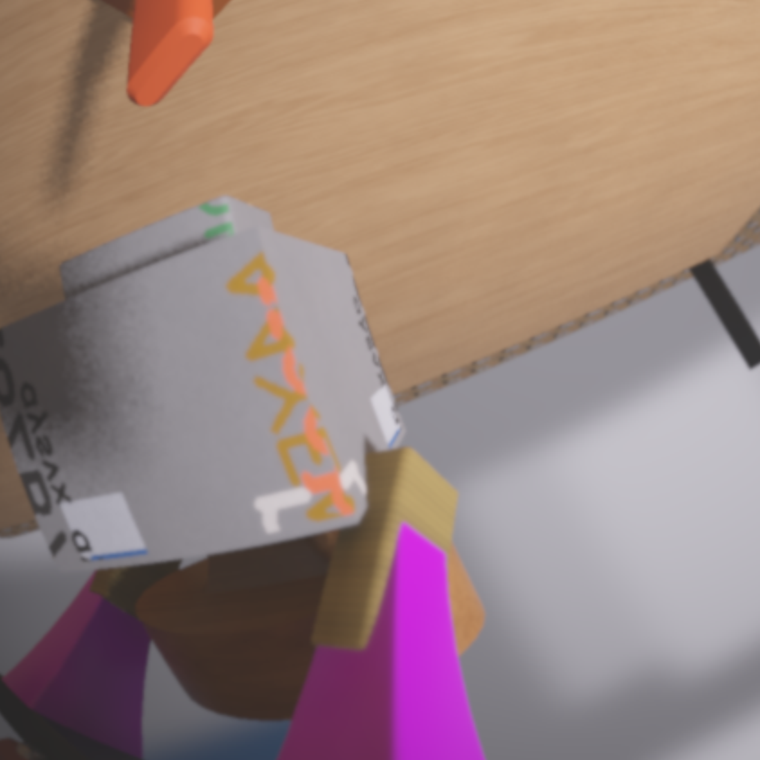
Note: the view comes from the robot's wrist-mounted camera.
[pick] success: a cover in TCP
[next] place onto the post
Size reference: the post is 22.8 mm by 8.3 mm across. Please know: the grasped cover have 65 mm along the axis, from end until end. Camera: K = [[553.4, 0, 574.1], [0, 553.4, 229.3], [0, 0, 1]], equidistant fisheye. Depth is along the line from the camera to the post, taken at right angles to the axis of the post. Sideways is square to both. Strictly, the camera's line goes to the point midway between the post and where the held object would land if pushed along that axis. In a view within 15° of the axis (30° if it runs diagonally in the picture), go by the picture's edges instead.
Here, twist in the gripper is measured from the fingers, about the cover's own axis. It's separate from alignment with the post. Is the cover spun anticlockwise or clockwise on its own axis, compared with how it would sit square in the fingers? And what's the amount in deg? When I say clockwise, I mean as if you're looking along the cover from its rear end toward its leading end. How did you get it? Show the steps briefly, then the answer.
Across its leading end, its midline runs from (88, 267) to (251, 203)
Square in the fingers, that would run from (116, 267) to (224, 199)
So it's rolled about 23° clockwise
Answer: 23 deg clockwise
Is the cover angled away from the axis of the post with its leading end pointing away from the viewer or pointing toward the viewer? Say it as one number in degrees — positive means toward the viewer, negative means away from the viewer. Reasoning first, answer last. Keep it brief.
If it were straight, the cover would be seen about 55° from end-on
It's seen about 76° from end-on
Its rear end leans 76 - 55 = 21° away from the viewer, so its leading end points toward the viewer
Answer: 21
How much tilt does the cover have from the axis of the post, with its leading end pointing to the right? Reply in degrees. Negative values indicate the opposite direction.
-5
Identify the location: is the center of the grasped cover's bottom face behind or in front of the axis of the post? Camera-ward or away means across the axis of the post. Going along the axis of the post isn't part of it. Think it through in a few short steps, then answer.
Leading end at (162, 237), post at (167, 71)
Gap along the axis ≈ 33.6 mm
Pushed straight on, it lands at (155, 81)
Its miss has a component of 9.9 px away from the viewer
Scale that way ≈ 4.28 px/mm
Offset = 9.9 / 4.28 = 2.3 mm
Answer: behind
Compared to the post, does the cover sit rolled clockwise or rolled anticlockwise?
clockwise
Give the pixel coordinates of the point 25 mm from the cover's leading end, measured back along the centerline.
(208, 408)
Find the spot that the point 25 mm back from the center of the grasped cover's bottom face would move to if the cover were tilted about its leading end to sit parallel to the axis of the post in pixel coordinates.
(192, 403)
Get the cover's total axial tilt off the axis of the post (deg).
21
